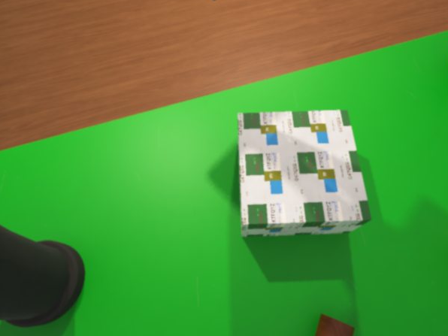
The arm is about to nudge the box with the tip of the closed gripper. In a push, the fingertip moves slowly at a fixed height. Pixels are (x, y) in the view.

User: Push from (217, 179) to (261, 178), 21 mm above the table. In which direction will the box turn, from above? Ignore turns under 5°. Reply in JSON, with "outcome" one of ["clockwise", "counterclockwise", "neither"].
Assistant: {"outcome": "neither"}
